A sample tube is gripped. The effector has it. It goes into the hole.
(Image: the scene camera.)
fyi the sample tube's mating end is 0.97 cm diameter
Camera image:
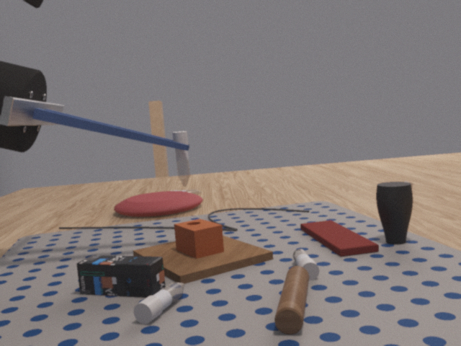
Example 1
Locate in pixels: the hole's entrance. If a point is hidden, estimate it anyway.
[193, 223]
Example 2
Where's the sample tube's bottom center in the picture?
[185, 186]
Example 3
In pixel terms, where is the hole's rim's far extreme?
[193, 222]
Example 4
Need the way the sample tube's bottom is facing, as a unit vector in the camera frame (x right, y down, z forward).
[0.09, 0.99, 0.13]
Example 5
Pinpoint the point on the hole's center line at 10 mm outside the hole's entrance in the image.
[192, 210]
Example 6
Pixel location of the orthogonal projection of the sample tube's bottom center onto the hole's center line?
[190, 188]
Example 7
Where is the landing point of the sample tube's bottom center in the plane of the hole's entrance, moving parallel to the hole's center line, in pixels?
[188, 219]
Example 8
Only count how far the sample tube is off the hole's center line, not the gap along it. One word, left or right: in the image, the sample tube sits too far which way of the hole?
left
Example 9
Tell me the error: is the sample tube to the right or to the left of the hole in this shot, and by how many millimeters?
To the left, 4.1 millimeters
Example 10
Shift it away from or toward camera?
Toward
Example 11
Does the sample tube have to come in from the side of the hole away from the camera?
Yes
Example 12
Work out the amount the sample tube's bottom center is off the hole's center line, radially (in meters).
0.0191 m
